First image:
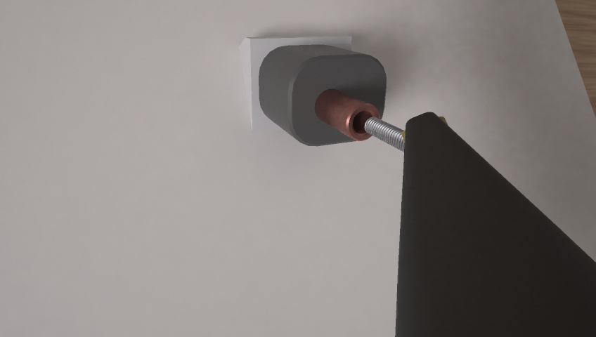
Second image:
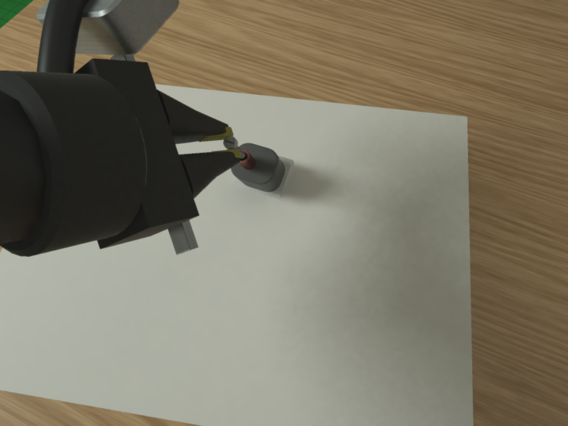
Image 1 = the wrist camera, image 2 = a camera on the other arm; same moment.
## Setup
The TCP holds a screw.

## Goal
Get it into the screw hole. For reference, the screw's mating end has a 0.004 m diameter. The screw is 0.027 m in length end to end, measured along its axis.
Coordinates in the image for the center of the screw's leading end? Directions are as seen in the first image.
(371, 125)
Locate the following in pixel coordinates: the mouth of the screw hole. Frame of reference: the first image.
(364, 122)
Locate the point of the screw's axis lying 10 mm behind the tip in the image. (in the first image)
(398, 138)
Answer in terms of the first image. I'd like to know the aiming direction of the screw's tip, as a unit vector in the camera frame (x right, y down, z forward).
[-0.40, -0.34, 0.85]
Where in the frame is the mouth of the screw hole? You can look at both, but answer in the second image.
(242, 155)
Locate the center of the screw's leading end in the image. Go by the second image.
(242, 155)
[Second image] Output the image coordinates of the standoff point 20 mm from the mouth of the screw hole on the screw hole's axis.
(233, 146)
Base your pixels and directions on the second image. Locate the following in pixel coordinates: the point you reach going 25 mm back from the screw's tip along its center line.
(230, 142)
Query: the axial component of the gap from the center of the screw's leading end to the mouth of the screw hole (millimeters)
2 mm
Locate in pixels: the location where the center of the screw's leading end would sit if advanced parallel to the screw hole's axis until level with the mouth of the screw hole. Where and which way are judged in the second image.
(243, 156)
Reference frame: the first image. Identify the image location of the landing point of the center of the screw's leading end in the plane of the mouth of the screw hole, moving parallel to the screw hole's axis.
(366, 122)
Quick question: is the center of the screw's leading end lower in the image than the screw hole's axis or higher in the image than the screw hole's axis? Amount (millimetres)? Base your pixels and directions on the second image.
0 mm
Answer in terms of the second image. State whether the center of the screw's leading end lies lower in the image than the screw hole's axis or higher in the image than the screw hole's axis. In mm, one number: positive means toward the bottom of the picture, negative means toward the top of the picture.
0
